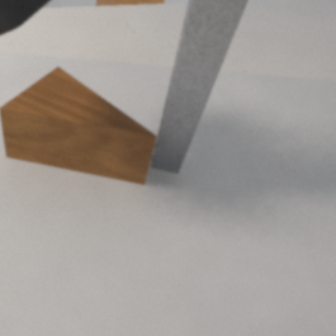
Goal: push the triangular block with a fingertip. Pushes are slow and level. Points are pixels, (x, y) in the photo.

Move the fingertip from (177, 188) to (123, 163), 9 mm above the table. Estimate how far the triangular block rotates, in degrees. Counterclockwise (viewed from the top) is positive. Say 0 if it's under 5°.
0
